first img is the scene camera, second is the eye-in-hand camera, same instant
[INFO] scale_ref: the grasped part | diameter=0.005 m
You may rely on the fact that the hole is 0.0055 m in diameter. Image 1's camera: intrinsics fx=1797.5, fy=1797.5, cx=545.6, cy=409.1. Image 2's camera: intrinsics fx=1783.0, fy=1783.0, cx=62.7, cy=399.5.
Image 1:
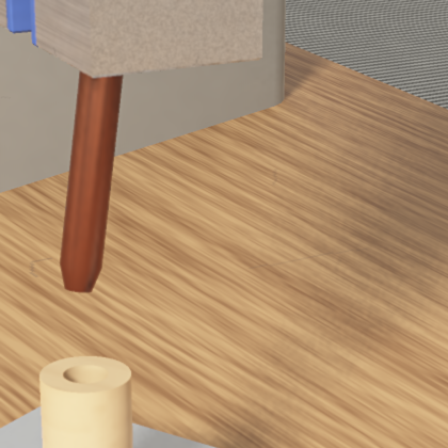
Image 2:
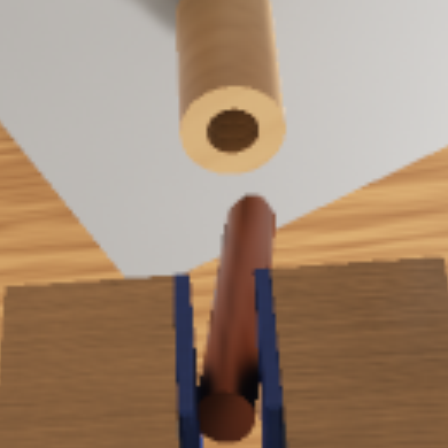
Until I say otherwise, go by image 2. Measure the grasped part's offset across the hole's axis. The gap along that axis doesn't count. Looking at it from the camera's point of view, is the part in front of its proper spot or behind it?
behind

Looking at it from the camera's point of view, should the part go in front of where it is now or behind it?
front

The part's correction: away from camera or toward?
Toward the camera.

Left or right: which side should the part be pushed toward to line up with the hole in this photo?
left

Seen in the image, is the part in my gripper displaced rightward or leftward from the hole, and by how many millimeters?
Rightward, 1.4 mm

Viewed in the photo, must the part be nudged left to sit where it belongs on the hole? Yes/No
Yes

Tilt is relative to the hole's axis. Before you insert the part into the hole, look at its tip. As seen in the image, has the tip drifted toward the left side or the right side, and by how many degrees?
The right side, 6 degrees

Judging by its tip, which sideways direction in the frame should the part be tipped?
Left

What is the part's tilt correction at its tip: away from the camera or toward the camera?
The tip needs 11° toward the camera.
